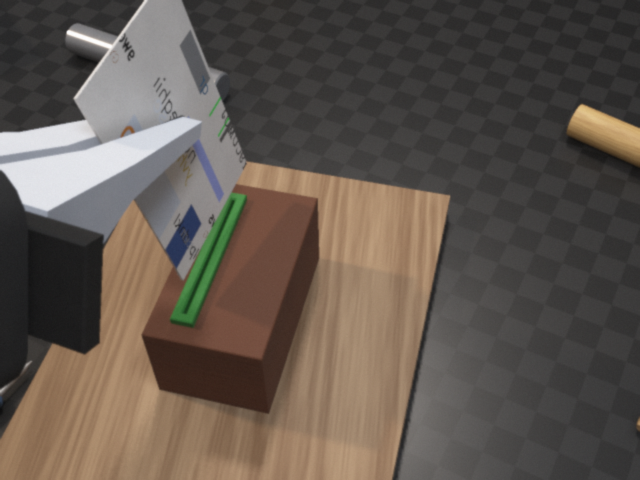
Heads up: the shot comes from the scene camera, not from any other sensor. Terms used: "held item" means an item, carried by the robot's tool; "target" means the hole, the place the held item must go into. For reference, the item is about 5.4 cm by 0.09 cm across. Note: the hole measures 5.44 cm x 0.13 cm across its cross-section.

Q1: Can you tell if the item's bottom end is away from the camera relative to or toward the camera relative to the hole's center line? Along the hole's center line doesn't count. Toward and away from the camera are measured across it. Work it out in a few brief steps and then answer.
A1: Tip at [215, 219], hole at [210, 252]
Gap along the axis ≈ 9.9 mm
Pushed straight in, it lands at [218, 237]
Its miss has a component of 13.7 px away from the camera
Scale that way ≈ 2.08 px/mm
Offset = 13.7 / 2.08 = 6.6 mm
=> Away
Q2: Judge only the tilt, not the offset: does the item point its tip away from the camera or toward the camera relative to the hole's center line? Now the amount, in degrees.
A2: Away, 1°
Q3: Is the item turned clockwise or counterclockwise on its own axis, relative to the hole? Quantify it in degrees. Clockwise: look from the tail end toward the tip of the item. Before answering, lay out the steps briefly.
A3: Across its tip, its midline runs from [184, 277] to [244, 166]
Matched to the hole, that would run from [192, 278] to [236, 165]
So it's rolled about 8° clockwise
=> Clockwise, 8°
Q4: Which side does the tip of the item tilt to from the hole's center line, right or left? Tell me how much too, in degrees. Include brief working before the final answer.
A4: Tip at [215, 219]
50 mm back along its center line: [168, 121]
If it were straight, that would be at [197, 113]
The difference has a component of 30.2 px left
At about 3.24 px/mm, that's 30.2 / 3.24 = 9.3 mm
Its tail end leans asin(9.3 / 50) = 11° that way, so its tip points right
=> Right, 11°
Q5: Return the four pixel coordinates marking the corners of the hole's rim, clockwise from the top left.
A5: [231, 200], [234, 201], [187, 310], [183, 309]
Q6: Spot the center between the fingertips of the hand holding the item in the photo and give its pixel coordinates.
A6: [177, 121]
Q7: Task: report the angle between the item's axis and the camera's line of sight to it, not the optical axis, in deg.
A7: 42°
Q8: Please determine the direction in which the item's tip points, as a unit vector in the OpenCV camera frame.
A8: [0.20, 0.59, 0.78]
